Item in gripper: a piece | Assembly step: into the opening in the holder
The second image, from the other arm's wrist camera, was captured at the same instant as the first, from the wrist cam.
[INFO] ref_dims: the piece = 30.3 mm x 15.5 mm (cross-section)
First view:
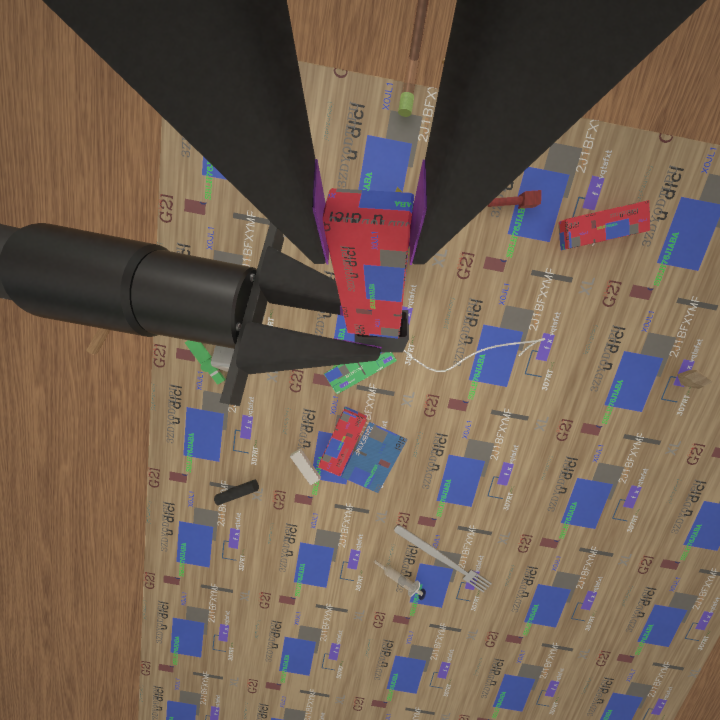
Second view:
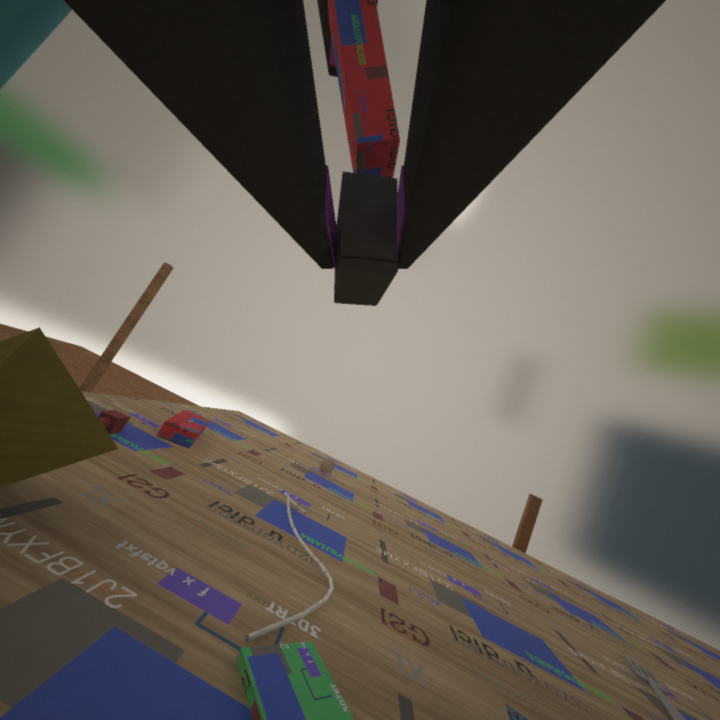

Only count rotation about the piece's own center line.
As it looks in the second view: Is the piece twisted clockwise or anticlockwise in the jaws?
anticlockwise
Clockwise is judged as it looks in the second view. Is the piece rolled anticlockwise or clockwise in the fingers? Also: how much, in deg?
anticlockwise, 8°
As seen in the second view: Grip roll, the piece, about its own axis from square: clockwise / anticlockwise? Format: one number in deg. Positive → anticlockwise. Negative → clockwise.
8
